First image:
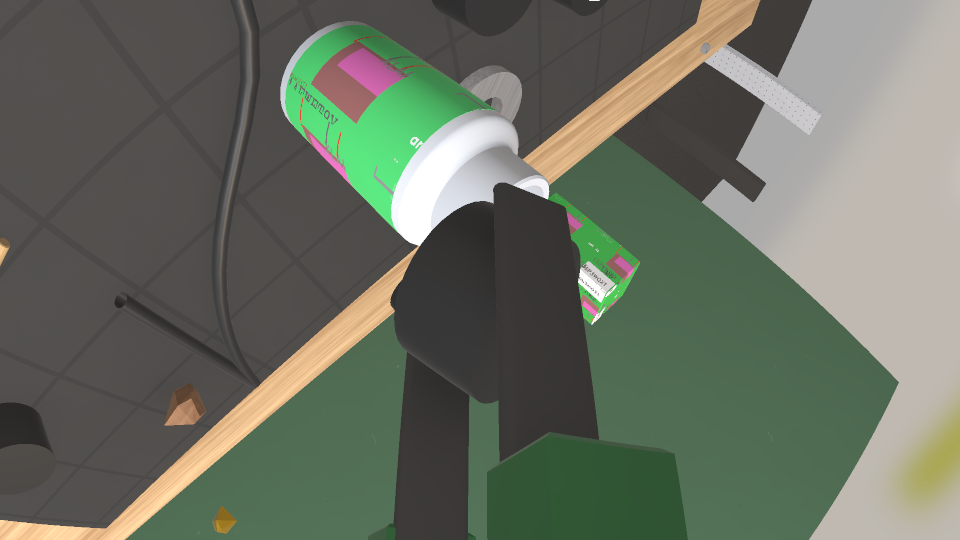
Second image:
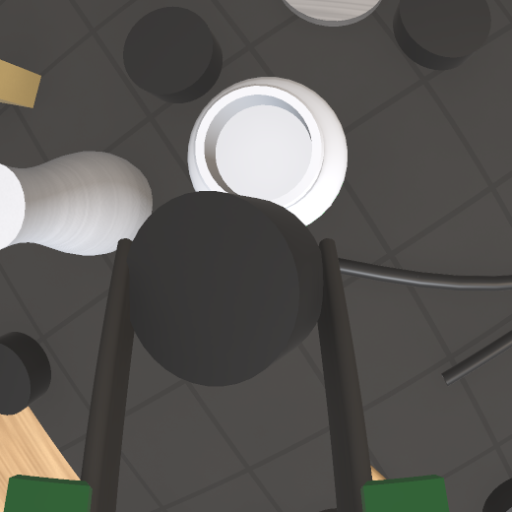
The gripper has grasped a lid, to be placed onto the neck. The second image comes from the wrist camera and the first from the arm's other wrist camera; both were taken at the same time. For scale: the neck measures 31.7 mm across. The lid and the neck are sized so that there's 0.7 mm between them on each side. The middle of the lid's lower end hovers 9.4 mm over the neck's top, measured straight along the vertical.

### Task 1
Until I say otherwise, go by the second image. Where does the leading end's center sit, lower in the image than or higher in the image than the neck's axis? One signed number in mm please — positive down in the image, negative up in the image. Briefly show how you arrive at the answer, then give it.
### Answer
Leading end at (245, 281), neck at (257, 147)
Gap along the axis ≈ 9.4 mm
Pushed straight on, it lands at (251, 275)
Its miss has a component of 128.1 px down in the image
Scale that way ≈ 4.19 px/mm
Offset = 128.1 / 4.19 = 30.6 mm
Final answer: 30.6
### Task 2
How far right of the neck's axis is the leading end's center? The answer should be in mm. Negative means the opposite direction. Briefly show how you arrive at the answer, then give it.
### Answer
Leading end at (245, 281), neck at (257, 147)
Gap along the axis ≈ 9.4 mm
Pushed straight on, it lands at (251, 275)
Its miss has a component of 5.7 px left
Scale that way ≈ 4.16 px/mm
Offset = 5.7 / 4.16 = 1.4 mm
Final answer: -1.4
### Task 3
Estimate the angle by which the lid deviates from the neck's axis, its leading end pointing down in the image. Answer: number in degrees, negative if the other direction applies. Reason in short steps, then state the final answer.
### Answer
Leading end at (245, 281)
20 mm back along its center line: (204, 290)
If it were straight, that would be at (229, 297)
The difference has a component of 5.9 px up in the image
At about 5.29 px/mm, that's 5.9 / 5.29 = 1.1 mm
Its rear end leans asin(1.1 / 20) = 3° that way, so its leading end points down in the image
Final answer: 3
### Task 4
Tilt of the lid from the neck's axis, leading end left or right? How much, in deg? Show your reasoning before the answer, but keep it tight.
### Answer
Leading end at (245, 281)
20 mm back along its center line: (204, 290)
If it were straight, that would be at (229, 297)
The difference has a component of 26.2 px left
At about 5.28 px/mm, that's 26.2 / 5.28 = 5.0 mm
Its rear end leans asin(5.0 / 20) = 14° that way, so its leading end points right
Final answer: Right, 14 deg
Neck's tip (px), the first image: (510, 225)
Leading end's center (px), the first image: (455, 280)
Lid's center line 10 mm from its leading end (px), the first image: (491, 301)
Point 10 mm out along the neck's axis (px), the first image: (536, 248)
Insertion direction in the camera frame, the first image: [-0.68, -0.64, 0.37]
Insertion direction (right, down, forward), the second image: [0.18, -0.13, 0.97]
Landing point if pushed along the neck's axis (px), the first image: (428, 253)
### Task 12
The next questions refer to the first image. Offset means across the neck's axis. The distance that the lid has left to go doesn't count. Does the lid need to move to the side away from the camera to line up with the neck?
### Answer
Yes
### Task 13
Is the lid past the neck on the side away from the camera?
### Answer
No
